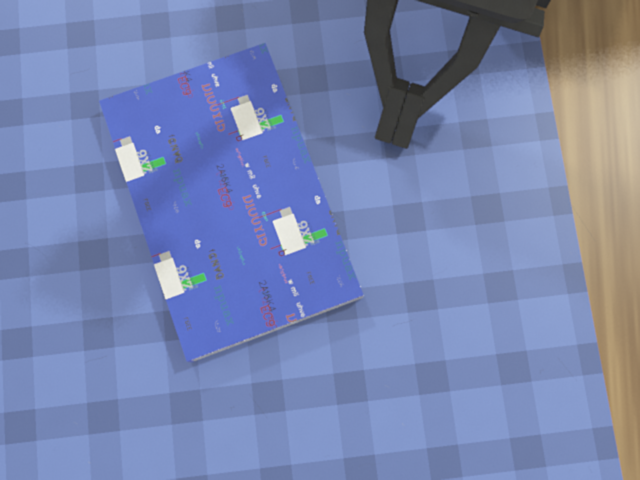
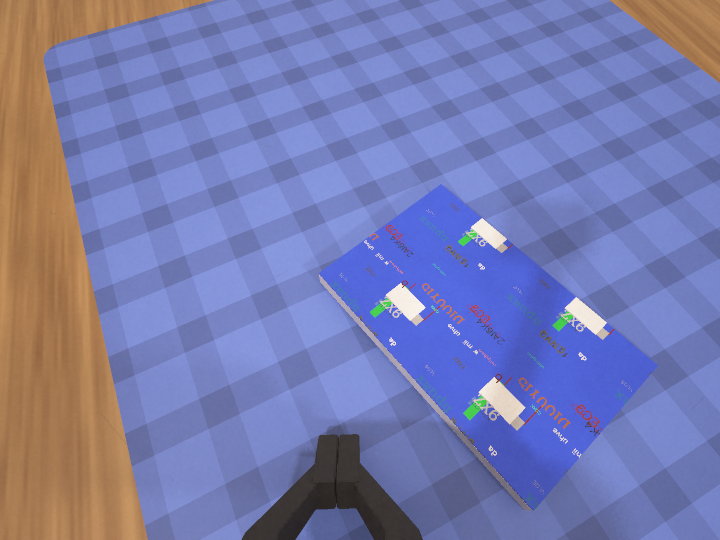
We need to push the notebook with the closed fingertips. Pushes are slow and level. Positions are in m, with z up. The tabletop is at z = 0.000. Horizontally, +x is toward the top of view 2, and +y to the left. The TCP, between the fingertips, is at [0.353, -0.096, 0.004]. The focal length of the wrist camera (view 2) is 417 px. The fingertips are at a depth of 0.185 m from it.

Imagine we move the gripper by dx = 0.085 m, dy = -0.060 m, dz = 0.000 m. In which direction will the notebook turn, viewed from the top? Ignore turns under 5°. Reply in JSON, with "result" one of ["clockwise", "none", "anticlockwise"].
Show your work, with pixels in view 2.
The push goes from [339, 446] to [454, 275].
In view 2, it goes mostly up.
The center of mass is at [475, 321].
The push's line passes left of the center of mass.
Pushing up, left of the center of mass, turns it clockwise.
Answer: {"result": "clockwise"}
